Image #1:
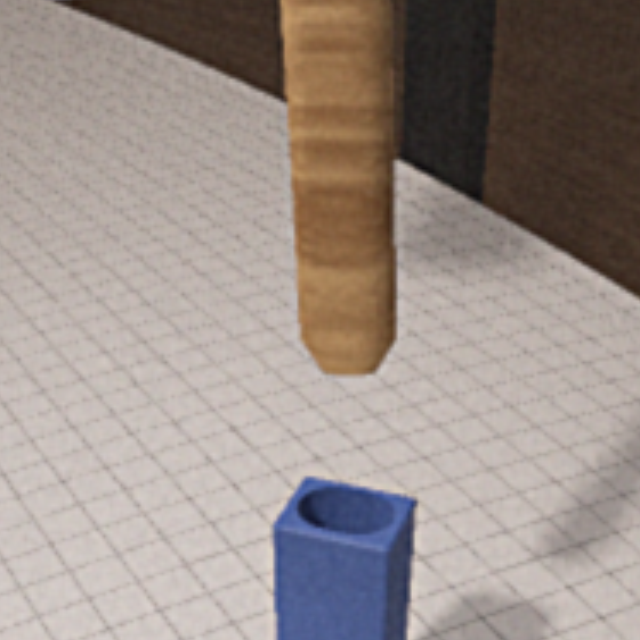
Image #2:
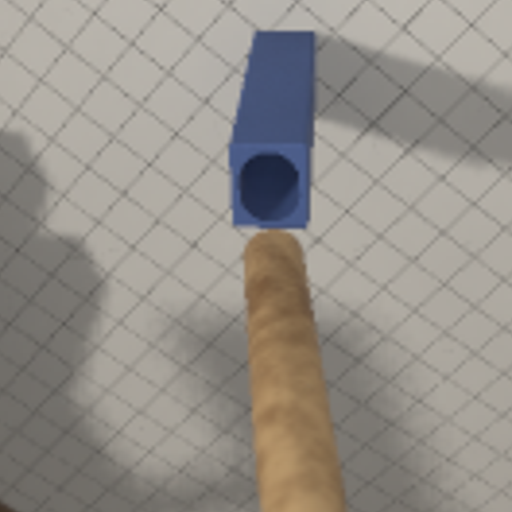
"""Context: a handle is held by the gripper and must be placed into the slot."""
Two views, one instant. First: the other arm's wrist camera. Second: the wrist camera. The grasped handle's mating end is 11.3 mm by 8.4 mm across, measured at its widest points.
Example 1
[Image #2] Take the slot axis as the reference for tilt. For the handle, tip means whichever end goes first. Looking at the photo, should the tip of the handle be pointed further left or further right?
It should be pointed further right.
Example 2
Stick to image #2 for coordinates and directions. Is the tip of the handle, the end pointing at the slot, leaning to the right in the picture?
No
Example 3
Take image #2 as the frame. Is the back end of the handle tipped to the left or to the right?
right
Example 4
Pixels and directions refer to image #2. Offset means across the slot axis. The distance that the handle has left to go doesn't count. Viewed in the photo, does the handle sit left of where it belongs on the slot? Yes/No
No
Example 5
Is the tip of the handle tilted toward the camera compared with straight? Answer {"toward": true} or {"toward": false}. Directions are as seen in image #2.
{"toward": false}
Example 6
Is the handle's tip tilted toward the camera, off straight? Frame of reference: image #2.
No.
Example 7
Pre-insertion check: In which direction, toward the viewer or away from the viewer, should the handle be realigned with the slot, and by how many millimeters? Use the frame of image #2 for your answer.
Away from the viewer, 0.7 mm
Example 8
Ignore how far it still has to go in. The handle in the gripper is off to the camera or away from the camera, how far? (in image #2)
To the camera, 0.7 mm.
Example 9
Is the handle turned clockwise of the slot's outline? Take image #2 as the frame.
No.
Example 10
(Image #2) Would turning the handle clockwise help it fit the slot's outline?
Yes.
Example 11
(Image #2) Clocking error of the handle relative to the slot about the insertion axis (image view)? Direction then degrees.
CCW 7 deg
